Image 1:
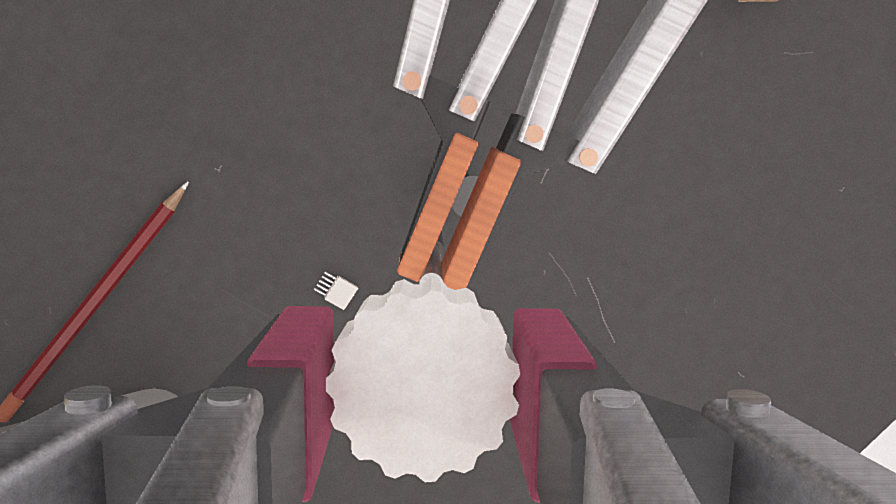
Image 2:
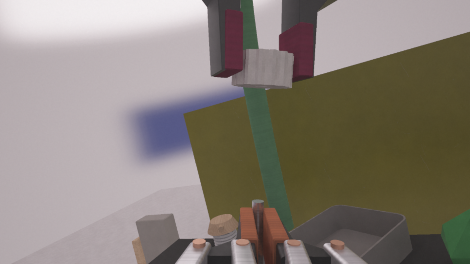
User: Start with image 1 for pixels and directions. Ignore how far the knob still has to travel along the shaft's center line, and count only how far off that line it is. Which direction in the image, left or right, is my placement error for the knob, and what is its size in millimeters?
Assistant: Left, 2 mm
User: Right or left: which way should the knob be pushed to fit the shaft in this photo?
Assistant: It should be pushed to the right.
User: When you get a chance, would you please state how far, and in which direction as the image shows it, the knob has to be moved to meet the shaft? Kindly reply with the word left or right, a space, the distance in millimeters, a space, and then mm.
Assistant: right 2 mm
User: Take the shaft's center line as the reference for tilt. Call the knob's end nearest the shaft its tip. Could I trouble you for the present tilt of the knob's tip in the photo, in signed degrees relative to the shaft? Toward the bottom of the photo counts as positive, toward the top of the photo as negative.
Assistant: +5°
